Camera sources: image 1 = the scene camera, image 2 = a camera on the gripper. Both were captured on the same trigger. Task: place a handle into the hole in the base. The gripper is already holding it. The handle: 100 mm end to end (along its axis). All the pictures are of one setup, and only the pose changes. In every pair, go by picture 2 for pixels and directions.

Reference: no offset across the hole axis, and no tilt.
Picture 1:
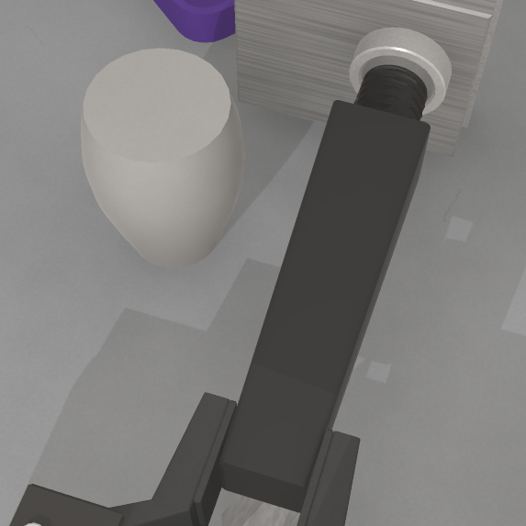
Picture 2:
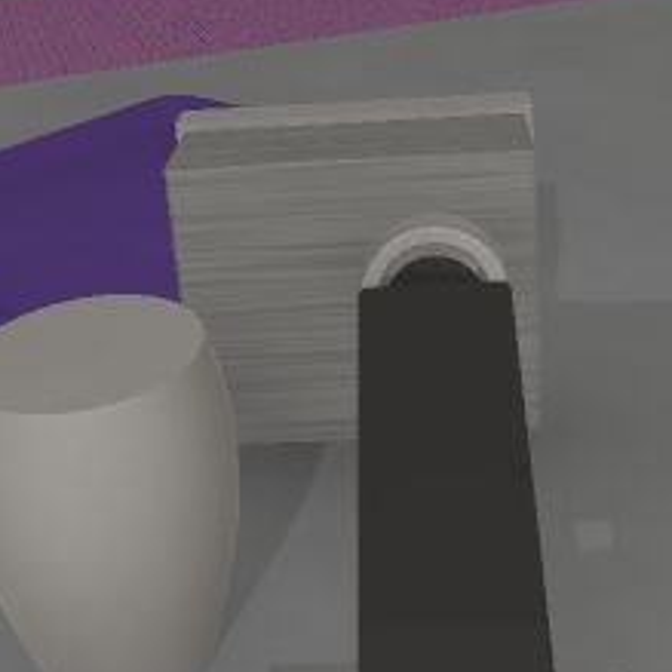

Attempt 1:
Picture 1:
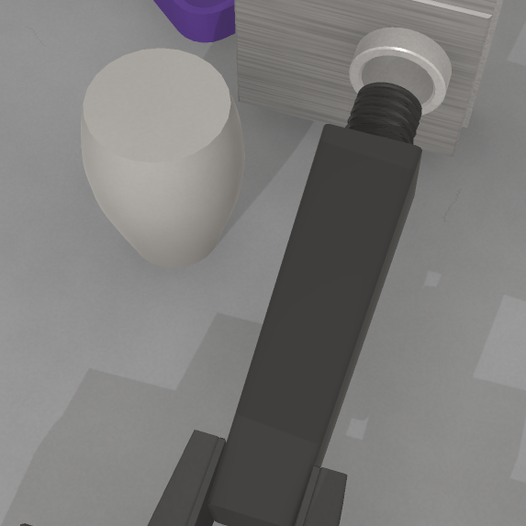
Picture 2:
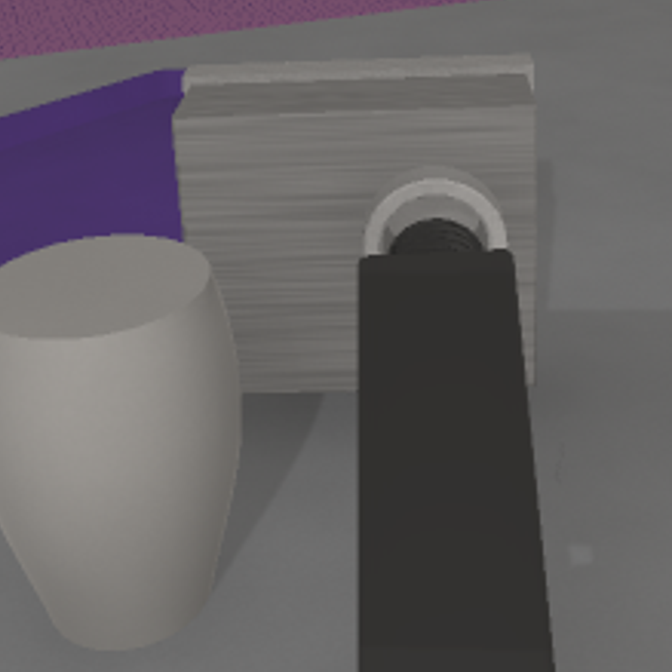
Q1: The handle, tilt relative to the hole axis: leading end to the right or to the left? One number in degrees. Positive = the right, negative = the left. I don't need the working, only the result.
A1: 0
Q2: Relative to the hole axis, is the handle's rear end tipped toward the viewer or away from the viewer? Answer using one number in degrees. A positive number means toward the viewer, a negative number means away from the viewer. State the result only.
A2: -4
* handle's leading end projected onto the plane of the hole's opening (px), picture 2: [434, 243]
